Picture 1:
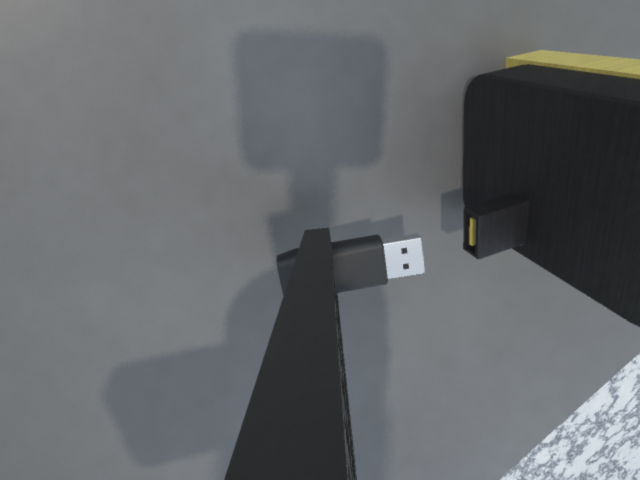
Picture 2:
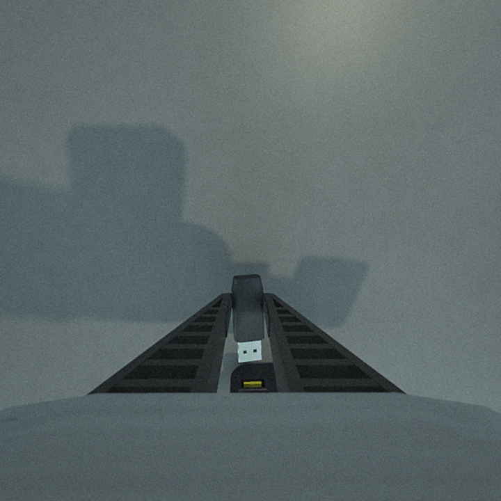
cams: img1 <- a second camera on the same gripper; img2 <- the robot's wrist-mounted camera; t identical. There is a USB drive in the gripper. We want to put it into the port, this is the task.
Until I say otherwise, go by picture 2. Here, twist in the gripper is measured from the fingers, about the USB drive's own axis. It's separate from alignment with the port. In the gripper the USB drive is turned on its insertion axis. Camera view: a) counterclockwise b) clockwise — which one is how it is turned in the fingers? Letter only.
a

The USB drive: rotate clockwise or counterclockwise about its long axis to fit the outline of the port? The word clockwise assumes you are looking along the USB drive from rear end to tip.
clockwise

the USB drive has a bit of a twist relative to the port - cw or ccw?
ccw

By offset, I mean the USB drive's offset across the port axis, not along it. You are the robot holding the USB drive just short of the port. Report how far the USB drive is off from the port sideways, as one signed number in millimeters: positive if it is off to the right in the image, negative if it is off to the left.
-1.5 mm

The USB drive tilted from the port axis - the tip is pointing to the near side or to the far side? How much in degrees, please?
near side, 16 degrees

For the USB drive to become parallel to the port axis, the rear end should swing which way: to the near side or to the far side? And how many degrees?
near side, 16 degrees

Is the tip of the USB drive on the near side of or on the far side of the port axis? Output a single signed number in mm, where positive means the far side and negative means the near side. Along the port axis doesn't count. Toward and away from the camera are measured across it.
+0.6

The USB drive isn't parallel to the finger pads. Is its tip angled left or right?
right

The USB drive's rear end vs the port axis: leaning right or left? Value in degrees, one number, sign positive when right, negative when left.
-1

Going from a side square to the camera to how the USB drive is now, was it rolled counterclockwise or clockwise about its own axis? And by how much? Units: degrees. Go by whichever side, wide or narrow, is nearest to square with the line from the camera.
counterclockwise, 9 degrees
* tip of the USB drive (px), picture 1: (421, 252)
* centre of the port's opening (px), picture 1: (470, 233)
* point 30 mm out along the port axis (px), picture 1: (386, 261)
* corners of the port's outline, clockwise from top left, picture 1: (465, 213), (476, 219), (475, 254), (465, 247)
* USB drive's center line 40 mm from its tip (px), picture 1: (295, 274)
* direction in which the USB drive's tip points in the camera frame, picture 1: [0.99, -0.17, -0.01]
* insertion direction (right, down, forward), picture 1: [0.93, -0.28, 0.24]
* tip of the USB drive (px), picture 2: (249, 359)
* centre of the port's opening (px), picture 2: (252, 383)
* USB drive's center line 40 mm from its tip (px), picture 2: (247, 285)
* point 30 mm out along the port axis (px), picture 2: (252, 341)
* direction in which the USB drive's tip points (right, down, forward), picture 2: [0.03, 0.98, 0.19]
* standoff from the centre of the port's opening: 17.5 mm
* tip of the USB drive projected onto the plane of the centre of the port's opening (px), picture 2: (249, 382)
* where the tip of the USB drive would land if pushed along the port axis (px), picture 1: (469, 237)

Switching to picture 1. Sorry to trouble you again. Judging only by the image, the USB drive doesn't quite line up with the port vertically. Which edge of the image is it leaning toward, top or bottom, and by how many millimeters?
Bottom, 0.9 mm

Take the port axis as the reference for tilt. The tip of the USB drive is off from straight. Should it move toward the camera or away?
away
